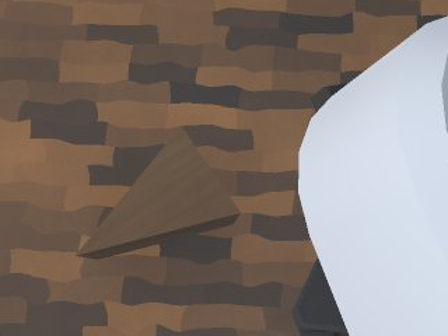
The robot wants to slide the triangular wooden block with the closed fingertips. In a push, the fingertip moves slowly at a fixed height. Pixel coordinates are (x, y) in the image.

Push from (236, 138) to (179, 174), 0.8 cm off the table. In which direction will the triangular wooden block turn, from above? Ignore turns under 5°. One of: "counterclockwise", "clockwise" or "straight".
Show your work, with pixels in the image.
In the image, it goes mostly left.
The center of mass is at (169, 204). Projected to the push's height, it's at (171, 208).
The push's line passes above the center of mass.
Pushing left, above the center of mass, turns it counterclockwise.
Answer: counterclockwise
